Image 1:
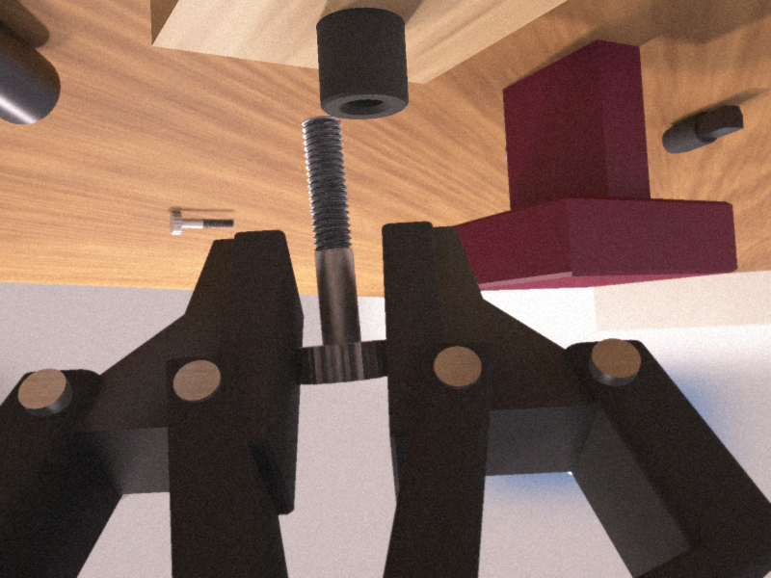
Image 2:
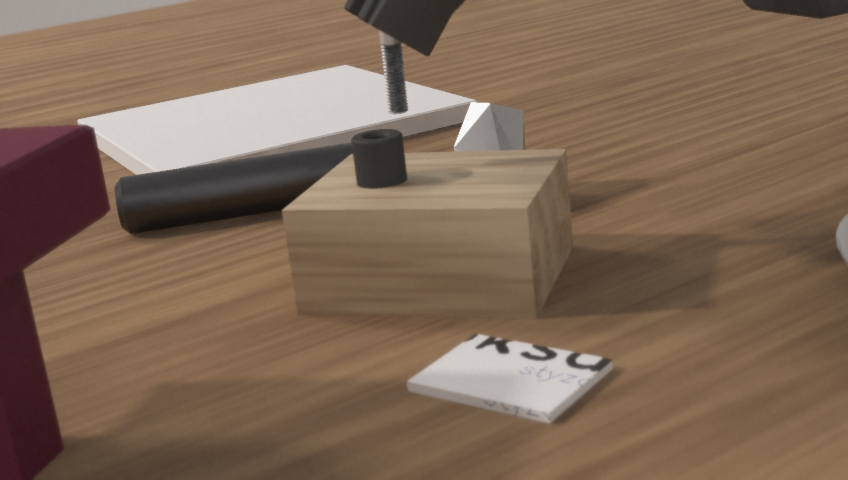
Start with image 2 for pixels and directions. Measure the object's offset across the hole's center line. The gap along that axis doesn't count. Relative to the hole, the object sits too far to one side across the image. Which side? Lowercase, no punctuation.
right
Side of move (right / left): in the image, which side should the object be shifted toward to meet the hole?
Left
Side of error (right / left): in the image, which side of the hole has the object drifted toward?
Right
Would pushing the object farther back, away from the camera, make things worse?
Yes
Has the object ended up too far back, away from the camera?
Yes
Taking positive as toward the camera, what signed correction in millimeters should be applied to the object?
+6 mm
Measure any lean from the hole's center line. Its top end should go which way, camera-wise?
Away from the camera.
